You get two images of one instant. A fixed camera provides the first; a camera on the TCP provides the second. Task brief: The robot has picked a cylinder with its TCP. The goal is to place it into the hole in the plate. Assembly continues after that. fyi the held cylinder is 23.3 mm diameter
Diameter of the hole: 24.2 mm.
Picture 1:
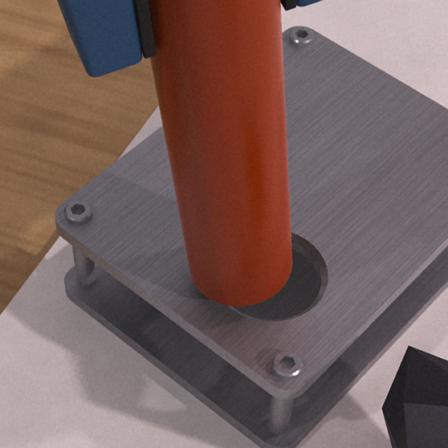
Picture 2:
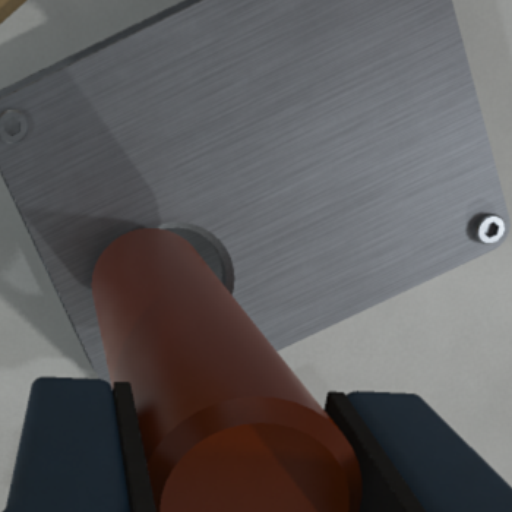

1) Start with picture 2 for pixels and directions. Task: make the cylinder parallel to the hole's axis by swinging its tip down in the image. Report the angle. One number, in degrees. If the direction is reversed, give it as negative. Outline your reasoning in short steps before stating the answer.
Tip at (147, 281)
50 mm back along its center line: (186, 364)
If it were straight, that would be at (226, 362)
The difference has a component of 2.0 px down in the image
At about 6.24 px/mm, that's 2.0 / 6.24 = 0.3 mm
Its tail end leans asin(0.3 / 50) = 0° that way
Answer: 0

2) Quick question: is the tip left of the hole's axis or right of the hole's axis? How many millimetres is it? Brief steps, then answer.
Tip at (147, 281), hole at (172, 285)
Gap along the axis ≈ 3.3 mm
Pushed straight in, it lands at (143, 277)
Its miss has a component of 30.0 px left
Scale that way ≈ 4.61 px/mm
Offset = 30.0 / 4.61 = 6.5 mm
Answer: 6.5 mm left

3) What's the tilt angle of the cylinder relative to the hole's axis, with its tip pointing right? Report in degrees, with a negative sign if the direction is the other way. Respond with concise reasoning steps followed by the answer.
Tip at (147, 281)
50 mm back along its center line: (186, 364)
If it were straight, that would be at (226, 362)
The difference has a component of 39.2 px left
At about 6.44 px/mm, that's 39.2 / 6.44 = 6.1 mm
Its tail end leans asin(6.1 / 50) = 7° that way, so its tip points right
Answer: 7

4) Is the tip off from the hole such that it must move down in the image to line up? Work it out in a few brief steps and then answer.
Tip at (147, 281), hole at (172, 285)
Gap along the axis ≈ 3.3 mm
Pushed straight in, it lands at (143, 277)
Its miss has a component of 8.2 px up in the image
Scale that way ≈ 4.58 px/mm
Offset = 8.2 / 4.58 = 1.8 mm
Answer: Yes

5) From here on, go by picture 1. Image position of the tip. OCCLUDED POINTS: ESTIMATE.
(241, 267)

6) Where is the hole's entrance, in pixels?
(269, 273)

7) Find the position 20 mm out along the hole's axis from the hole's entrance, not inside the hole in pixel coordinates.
(275, 217)

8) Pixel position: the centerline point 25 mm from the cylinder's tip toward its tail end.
(233, 200)

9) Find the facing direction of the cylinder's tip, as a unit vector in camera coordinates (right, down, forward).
[0.07, 0.53, 0.84]

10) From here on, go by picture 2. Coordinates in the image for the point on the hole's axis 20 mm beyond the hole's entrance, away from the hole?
(201, 311)

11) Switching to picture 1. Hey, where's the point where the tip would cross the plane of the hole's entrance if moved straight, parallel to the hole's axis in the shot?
(240, 276)
